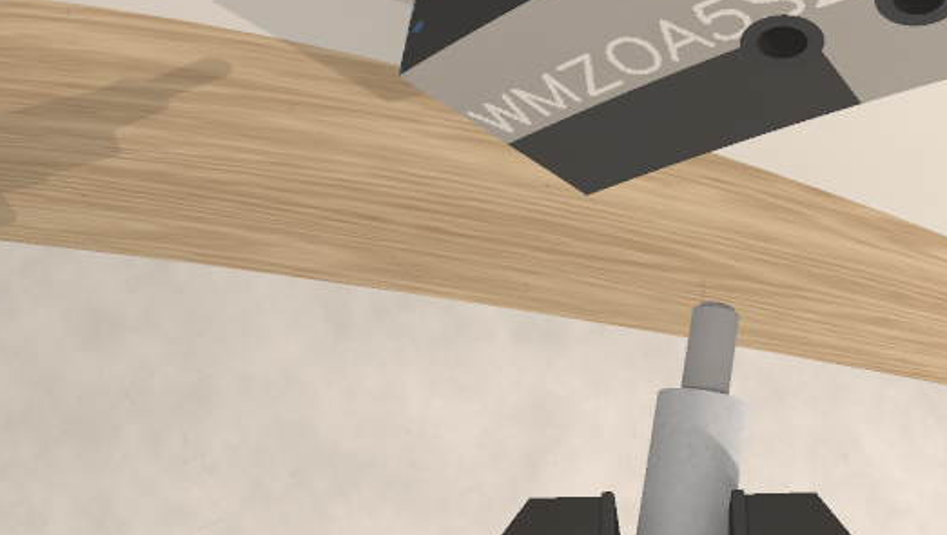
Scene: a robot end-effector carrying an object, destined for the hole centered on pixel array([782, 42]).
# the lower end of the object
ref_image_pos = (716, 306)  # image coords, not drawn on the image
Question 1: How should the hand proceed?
Tilt the object's tail end 9 deg right and 5 deg to the near side, pivoting on its tip. Move the object 9.2 mm right and 11.6 mm to the near side. Then push it straight in.
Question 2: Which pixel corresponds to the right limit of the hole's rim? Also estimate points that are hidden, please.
(807, 41)
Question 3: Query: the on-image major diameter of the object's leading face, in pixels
33 px
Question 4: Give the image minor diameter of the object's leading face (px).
10 px
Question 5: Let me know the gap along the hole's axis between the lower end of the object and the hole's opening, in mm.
29.4 mm
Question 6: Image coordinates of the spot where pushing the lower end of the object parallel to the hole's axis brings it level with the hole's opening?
(711, 101)
